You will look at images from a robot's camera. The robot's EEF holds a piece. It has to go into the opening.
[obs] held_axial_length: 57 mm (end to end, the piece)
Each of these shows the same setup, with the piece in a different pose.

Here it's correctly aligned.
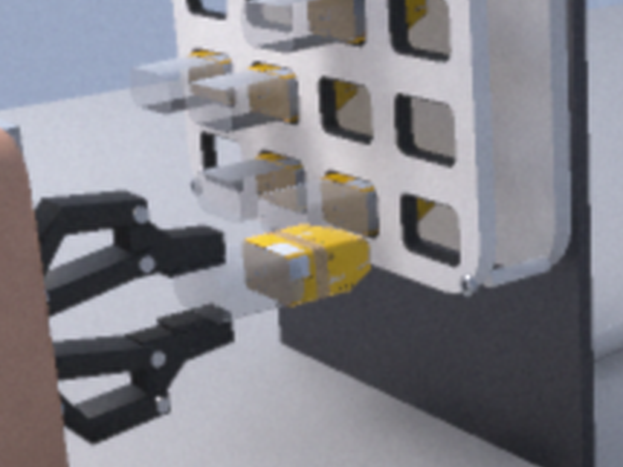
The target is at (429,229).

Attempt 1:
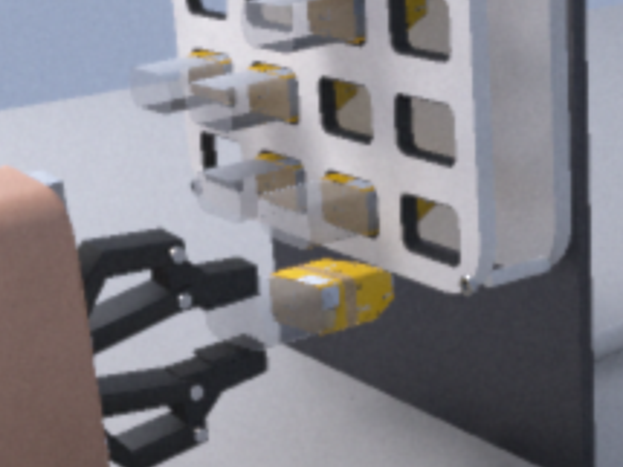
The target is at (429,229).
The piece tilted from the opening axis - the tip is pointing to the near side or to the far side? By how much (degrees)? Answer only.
far side, 5°

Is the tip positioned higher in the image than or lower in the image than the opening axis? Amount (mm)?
lower, 11.8 mm

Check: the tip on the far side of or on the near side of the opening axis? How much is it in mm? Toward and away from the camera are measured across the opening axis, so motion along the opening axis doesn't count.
far side, 20.9 mm

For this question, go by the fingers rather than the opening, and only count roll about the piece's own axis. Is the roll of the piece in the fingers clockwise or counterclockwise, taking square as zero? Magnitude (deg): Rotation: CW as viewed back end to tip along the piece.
counterclockwise, 5°

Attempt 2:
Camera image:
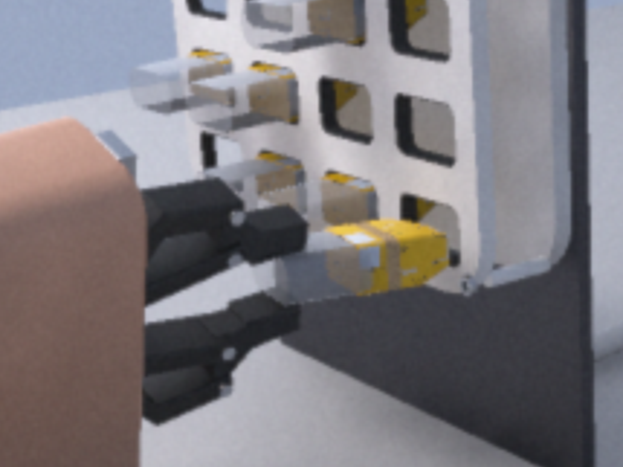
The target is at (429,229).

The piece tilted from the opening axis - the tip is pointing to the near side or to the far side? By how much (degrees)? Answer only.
near side, 9°

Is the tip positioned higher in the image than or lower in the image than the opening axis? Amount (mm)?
lower, 5.5 mm

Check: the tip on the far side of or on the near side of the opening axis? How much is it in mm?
near side, 6.6 mm

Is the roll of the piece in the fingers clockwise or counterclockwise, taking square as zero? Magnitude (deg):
counterclockwise, 22°

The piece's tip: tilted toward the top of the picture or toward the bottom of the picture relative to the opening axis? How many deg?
down, 5°

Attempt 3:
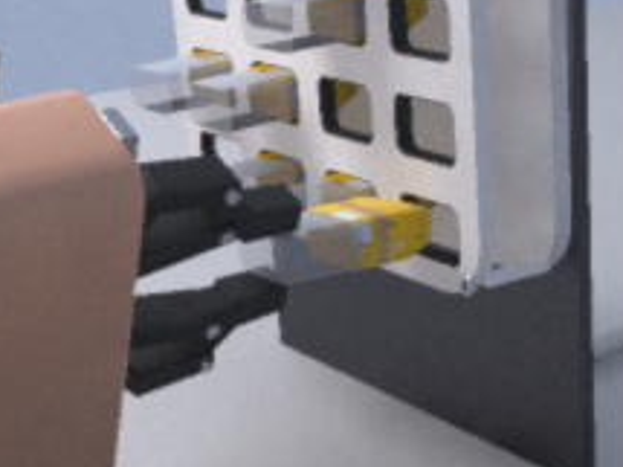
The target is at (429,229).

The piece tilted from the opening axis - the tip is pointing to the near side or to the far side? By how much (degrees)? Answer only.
near side, 2°

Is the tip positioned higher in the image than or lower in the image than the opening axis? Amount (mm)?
higher, 3.8 mm

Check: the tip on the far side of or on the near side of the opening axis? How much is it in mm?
far side, 4.8 mm

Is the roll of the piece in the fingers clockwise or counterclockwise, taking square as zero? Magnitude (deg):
counterclockwise, 27°

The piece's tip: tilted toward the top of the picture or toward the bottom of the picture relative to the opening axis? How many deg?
down, 2°

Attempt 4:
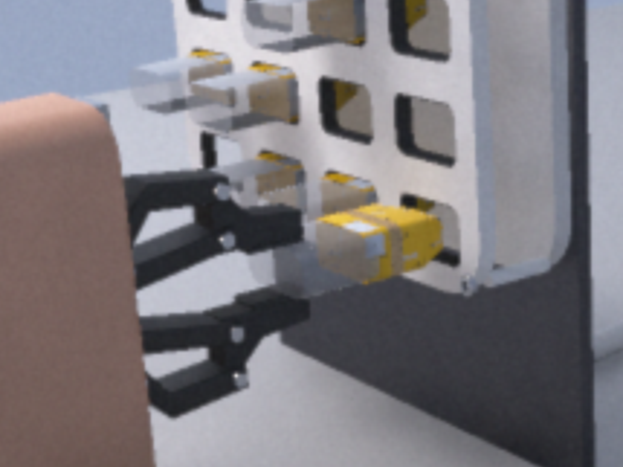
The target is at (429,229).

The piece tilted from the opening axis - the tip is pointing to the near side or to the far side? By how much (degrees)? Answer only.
0°

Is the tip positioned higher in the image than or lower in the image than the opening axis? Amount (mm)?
higher, 0.6 mm

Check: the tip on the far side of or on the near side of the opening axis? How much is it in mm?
near side, 0.5 mm

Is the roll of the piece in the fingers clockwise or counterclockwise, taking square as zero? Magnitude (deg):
0°

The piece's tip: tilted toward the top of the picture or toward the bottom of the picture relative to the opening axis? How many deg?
0°
